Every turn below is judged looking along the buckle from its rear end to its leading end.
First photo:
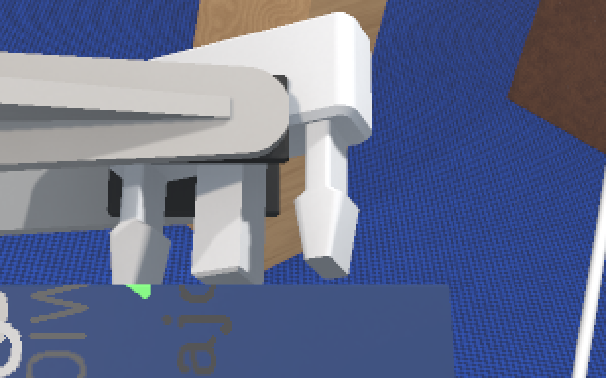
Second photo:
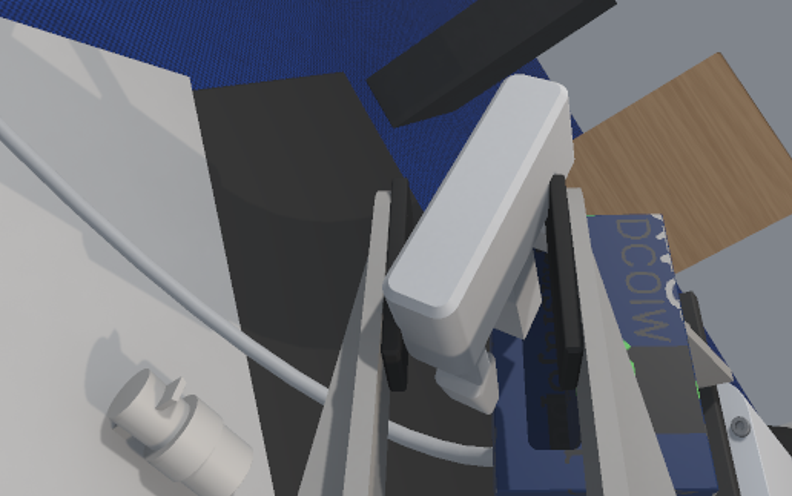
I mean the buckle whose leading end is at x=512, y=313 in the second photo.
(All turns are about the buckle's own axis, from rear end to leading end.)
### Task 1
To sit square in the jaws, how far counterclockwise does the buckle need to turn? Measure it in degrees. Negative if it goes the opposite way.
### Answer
27
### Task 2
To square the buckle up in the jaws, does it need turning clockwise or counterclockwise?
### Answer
Counterclockwise
